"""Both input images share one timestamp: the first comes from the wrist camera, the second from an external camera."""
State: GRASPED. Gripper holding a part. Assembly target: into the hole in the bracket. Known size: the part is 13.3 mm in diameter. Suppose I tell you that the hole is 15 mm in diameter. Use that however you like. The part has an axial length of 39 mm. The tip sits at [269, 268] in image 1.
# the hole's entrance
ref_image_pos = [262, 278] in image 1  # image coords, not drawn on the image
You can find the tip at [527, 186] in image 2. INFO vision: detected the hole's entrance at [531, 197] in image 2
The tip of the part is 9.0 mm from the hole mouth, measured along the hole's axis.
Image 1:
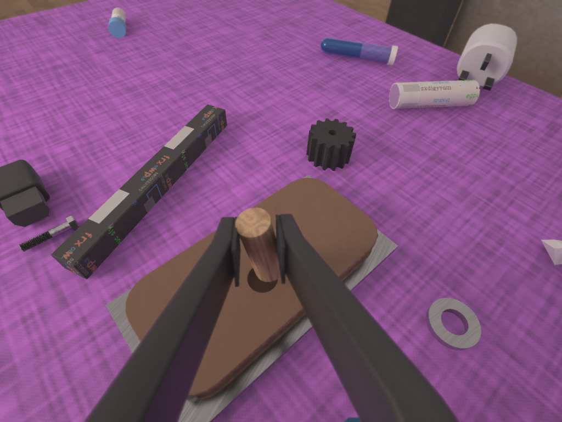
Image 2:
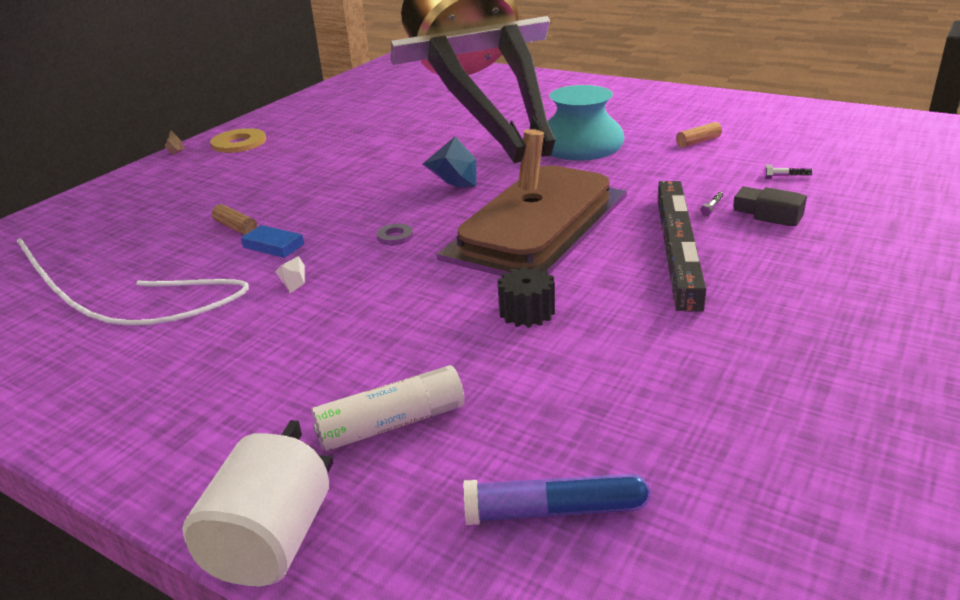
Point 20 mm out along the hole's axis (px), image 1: [261, 257]
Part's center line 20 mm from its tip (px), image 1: [261, 247]
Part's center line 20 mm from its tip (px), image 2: [530, 159]
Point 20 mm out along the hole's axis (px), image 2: [531, 170]
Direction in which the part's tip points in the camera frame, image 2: [-0.08, 0.88, 0.46]
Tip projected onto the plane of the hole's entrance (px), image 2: [527, 198]
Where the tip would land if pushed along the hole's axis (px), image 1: [269, 277]
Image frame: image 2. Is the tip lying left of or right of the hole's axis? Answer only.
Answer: Left
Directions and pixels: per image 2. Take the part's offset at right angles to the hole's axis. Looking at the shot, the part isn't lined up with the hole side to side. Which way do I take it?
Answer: Right
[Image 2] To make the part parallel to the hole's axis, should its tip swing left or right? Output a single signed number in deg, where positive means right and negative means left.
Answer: 8
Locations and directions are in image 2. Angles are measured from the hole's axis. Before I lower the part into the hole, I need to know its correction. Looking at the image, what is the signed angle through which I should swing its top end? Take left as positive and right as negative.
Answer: 8°
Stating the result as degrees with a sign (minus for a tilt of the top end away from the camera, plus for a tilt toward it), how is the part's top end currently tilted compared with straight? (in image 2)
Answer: -4°
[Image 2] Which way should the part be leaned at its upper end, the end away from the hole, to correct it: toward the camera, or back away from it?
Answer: Toward the camera
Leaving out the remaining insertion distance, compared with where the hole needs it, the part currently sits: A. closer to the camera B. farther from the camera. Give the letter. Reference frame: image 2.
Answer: A
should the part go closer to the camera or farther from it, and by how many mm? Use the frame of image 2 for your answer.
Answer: farther from the camera, 1.6 mm
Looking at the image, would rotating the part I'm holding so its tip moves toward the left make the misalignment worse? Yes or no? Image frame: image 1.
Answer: No
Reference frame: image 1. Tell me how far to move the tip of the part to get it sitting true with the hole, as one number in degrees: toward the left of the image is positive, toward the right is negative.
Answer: 9°
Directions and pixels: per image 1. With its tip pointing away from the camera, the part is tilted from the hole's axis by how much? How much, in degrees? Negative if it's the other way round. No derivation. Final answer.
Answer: 1
